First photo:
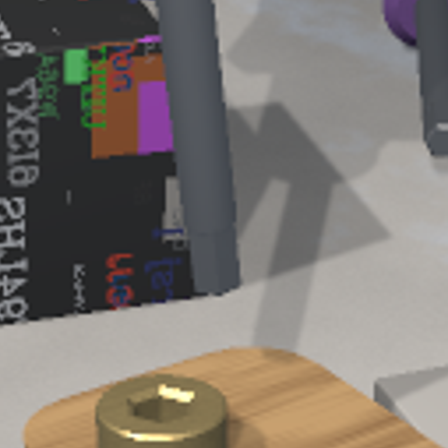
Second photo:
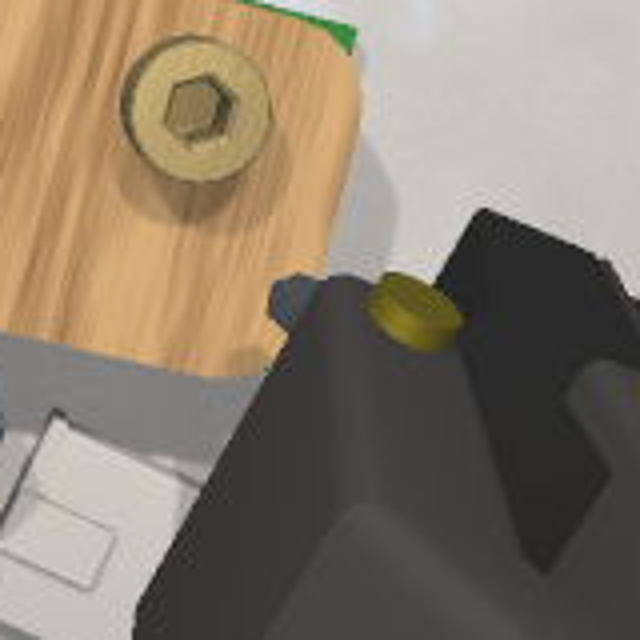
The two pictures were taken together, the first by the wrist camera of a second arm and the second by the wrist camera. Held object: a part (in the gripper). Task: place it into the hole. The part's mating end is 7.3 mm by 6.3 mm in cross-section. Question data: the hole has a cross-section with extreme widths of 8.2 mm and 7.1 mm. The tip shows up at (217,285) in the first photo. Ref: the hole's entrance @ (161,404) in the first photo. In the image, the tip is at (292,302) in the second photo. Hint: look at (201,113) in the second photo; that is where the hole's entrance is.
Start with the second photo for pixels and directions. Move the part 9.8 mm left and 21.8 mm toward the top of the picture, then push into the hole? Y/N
No. Swing the part's tail end 2° left and 6° toward the bottom of the picture, pivoting on its tip. Twist it 3° clockwise, as seen from its tail end. Then make that move, and slide it straight in.

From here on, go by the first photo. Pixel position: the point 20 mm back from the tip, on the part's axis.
(202,151)

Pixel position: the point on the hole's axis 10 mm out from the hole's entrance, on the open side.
(160,335)

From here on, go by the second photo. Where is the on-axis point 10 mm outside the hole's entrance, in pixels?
(218,124)

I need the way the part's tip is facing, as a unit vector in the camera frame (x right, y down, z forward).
[-0.19, 0.05, 0.98]

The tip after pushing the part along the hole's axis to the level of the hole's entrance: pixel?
(280,291)

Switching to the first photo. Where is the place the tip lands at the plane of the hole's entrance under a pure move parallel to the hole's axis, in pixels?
(217,324)
